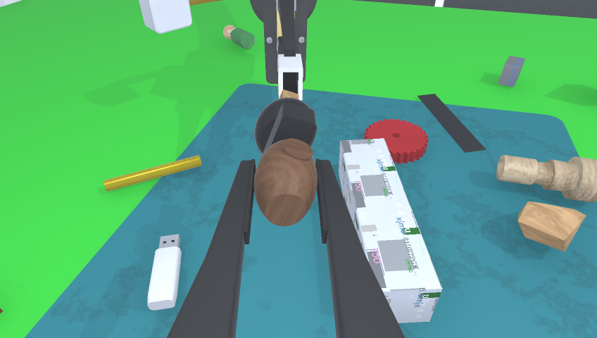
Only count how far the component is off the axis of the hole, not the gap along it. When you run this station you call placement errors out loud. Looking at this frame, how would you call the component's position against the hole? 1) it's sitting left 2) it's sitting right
1

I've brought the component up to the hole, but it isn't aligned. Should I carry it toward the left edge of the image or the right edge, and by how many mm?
The right edge, 3.5 mm

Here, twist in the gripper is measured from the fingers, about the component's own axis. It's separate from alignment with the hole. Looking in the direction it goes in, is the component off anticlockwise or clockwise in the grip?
clockwise

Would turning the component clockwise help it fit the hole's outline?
No.

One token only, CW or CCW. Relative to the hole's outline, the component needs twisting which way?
CCW

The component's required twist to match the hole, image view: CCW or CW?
CCW

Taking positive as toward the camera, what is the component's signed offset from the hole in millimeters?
+5.5 mm

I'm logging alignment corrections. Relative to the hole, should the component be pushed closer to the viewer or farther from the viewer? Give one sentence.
It should be pushed farther from the viewer.

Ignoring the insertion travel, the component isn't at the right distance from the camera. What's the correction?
Move it farther from the camera.
